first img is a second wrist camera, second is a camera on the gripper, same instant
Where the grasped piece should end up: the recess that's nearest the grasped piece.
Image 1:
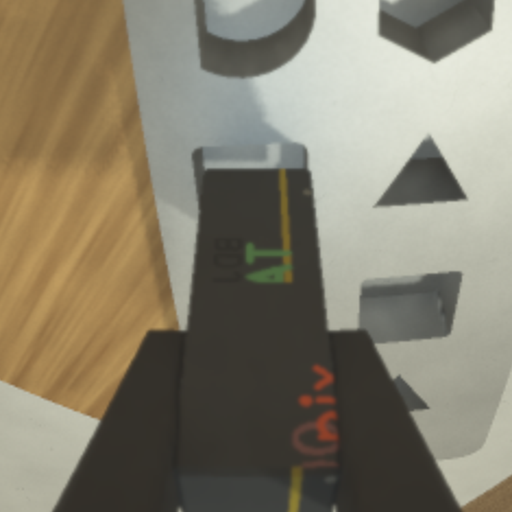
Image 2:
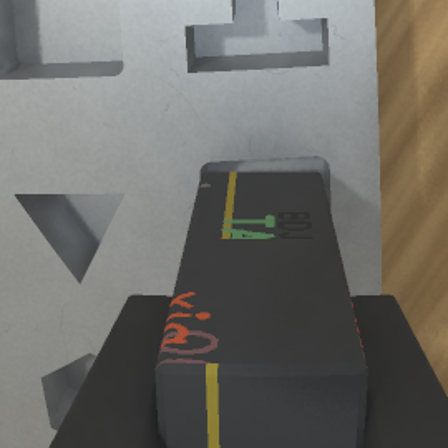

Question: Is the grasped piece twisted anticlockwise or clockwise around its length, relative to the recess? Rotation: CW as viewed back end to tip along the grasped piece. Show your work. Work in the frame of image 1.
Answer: Across its tip, its midline runs from (210, 207) to (304, 207)
Matched to the recess, that would run from (210, 209) to (304, 205)
So it's rolled about 3° clockwise
Answer: clockwise
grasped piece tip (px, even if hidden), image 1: (257, 207)
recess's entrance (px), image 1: (252, 191)
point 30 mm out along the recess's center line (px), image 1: (251, 301)
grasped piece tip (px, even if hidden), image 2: (261, 226)
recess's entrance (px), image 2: (267, 219)
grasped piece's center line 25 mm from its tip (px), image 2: (261, 290)
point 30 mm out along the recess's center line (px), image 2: (268, 295)
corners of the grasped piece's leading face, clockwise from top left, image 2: (206, 174), (317, 174), (315, 274), (207, 274)
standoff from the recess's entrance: 4.5 mm
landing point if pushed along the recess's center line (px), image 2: (261, 216)
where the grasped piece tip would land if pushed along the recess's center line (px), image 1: (257, 193)
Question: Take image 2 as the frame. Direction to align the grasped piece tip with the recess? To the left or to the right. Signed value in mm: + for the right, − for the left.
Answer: 1.0
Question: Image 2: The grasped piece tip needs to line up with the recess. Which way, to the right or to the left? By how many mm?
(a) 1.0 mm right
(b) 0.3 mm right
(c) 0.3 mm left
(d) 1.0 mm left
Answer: a
